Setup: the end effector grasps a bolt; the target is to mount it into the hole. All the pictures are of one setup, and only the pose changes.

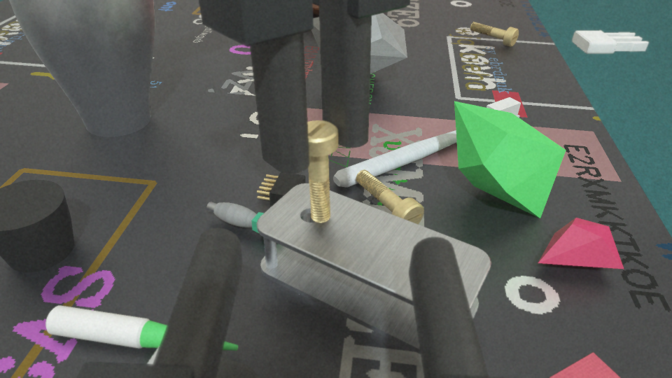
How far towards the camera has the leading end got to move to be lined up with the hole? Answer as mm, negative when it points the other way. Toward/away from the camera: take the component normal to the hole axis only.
-1

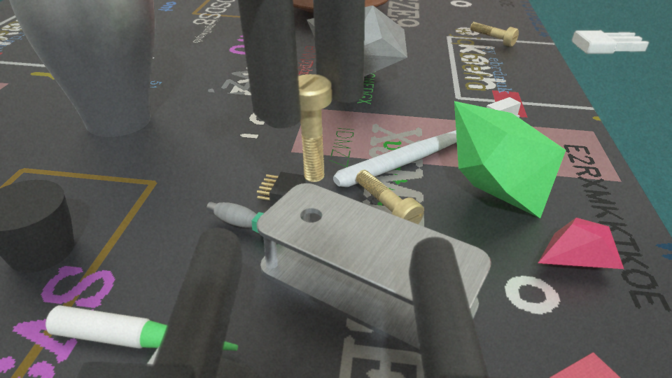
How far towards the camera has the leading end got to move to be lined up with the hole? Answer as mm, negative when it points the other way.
5
